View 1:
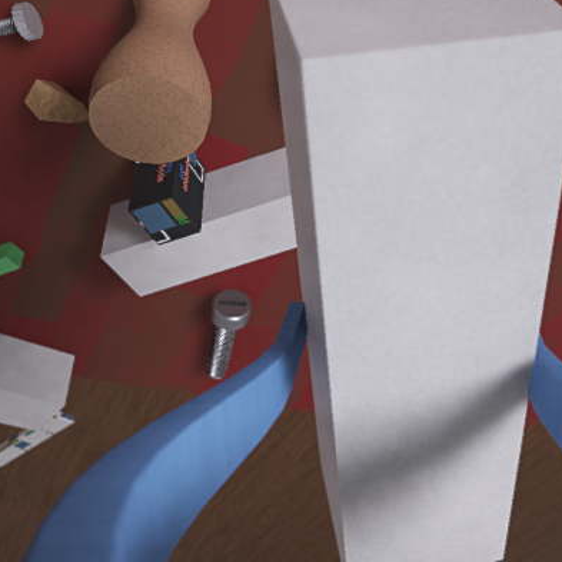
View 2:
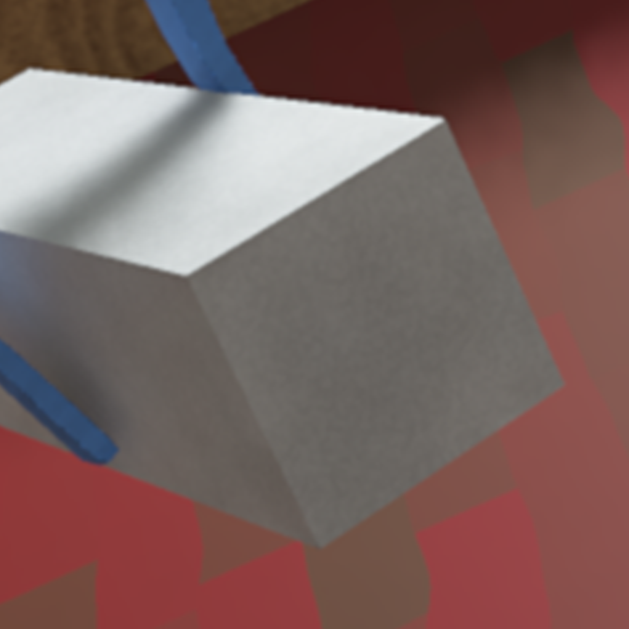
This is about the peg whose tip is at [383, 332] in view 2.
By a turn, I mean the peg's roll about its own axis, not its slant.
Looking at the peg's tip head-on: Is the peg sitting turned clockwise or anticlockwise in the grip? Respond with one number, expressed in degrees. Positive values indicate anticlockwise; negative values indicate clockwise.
-16

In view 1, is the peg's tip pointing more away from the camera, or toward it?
away

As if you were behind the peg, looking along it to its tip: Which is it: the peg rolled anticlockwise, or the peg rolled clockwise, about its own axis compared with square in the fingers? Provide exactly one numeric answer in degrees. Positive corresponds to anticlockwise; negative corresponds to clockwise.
16

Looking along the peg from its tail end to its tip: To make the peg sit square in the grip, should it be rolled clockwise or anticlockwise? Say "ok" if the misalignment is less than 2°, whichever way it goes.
clockwise

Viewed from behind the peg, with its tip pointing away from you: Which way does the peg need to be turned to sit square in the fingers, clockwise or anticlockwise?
clockwise
